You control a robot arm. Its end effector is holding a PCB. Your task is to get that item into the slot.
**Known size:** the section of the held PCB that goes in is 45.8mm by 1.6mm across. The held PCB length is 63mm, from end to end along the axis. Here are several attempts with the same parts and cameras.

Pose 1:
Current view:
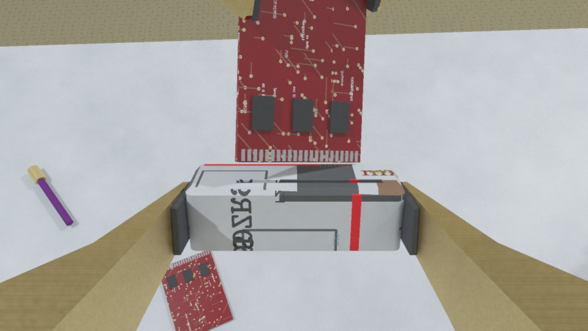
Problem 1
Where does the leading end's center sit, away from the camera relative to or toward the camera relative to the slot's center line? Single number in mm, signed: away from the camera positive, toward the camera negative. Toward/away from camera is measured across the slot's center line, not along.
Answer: +5.0
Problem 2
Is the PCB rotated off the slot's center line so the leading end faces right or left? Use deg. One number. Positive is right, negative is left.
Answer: -1
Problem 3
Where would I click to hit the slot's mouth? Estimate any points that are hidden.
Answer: (309, 180)
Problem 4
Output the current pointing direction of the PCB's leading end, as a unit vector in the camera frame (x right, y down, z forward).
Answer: [-0.03, 1.00, 0.06]
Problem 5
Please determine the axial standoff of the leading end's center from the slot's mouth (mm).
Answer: 4.4 mm

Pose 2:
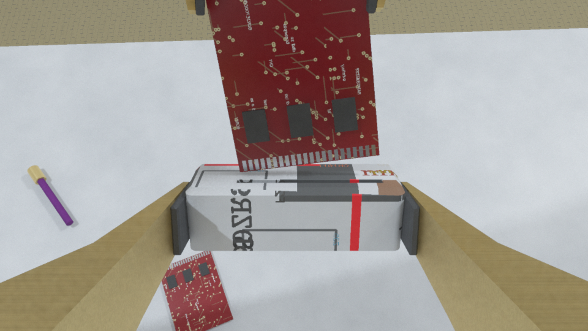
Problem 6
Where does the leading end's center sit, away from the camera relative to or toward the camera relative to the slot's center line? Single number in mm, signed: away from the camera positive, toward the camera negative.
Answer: +5.4
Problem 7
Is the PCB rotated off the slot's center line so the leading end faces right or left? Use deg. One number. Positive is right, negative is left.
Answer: +8
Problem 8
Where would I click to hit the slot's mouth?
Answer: (309, 180)
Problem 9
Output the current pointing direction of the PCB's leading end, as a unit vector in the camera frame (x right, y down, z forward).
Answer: [0.14, 0.91, 0.38]
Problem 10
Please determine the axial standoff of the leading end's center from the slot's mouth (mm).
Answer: 3.9 mm

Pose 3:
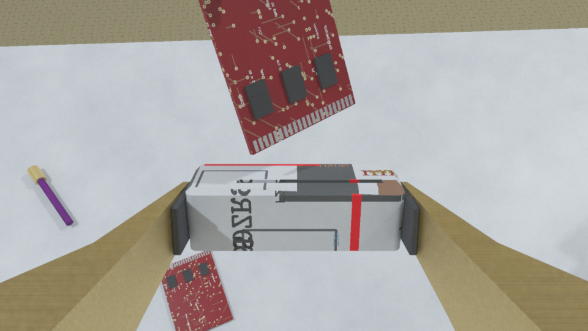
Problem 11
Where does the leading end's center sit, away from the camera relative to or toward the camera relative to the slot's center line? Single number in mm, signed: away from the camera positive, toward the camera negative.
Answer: +11.8
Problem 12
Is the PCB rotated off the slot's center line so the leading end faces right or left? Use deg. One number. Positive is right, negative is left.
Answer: +16
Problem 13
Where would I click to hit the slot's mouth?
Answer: (309, 180)
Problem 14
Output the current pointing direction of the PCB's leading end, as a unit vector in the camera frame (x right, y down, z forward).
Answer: [0.28, 0.91, 0.31]
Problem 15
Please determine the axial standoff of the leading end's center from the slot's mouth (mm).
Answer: 14.0 mm
